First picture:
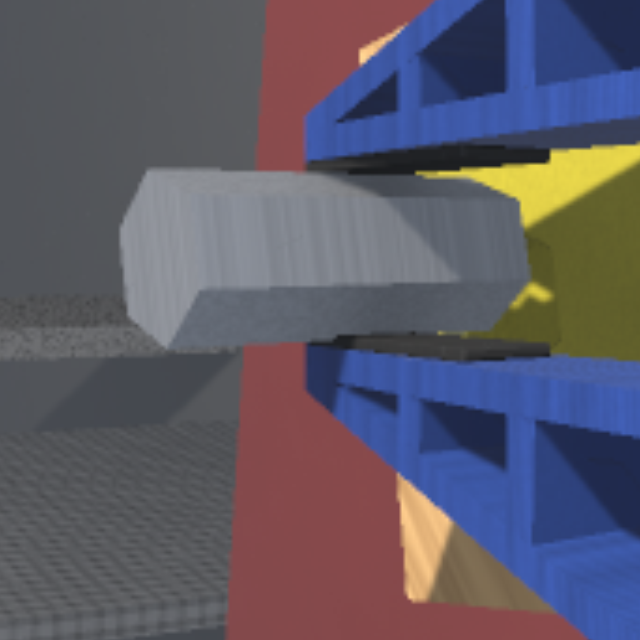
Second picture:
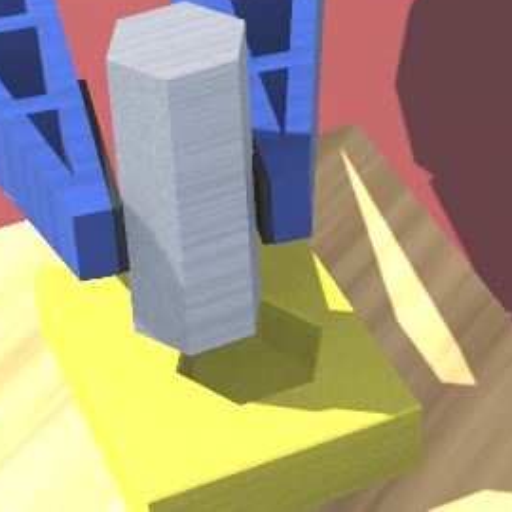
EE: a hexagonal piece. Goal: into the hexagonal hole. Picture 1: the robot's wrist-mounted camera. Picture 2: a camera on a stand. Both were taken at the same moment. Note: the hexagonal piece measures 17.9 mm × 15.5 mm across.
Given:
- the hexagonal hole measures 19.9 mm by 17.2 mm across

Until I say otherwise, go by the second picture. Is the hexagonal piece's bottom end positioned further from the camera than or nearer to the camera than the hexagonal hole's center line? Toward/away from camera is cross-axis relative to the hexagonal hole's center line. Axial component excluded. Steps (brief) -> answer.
The second picture: tip at (198, 309), hexagonal hole at (250, 347)
The first picture: tip at (479, 253), hexagonal hole at (506, 303)
Let g be the gap along the axis, d the offset away from the second picture's camera, and s the offset to the right in the second picture
s ≈ -6.3 mm
In the second picture it looks 5.2 mm out along the axis: 0.72 g + 0.69 d + 0.01 s = 5.2
In the first picture it looks 2.9 mm out along the axis: 0.78 g - 0.62 d + 0.14 s = 2.9
Solving: g = 6.0 mm, d = 1.4 mm
=> Further
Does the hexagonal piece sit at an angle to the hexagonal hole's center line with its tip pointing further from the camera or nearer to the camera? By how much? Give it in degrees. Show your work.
If it were straight, the hexagonal piece would be seen about 47° from end-on
It's seen about 51° from end-on
Its rear end leans 51 - 47 = 4° further from the camera, so its tip points nearer to the camera
=> Nearer, 4°
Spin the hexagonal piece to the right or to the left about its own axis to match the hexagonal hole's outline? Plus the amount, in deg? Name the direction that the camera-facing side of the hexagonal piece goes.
Left, 2°
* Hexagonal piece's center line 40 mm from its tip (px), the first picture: (165, 257)
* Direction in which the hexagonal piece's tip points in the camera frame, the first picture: [0.84, -0.01, 0.54]
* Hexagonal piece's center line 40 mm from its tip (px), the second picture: (176, 46)
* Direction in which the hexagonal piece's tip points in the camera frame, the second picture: [0.05, 0.86, 0.51]
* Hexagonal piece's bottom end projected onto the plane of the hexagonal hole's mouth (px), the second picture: (201, 344)
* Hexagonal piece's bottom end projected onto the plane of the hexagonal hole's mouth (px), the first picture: (520, 253)
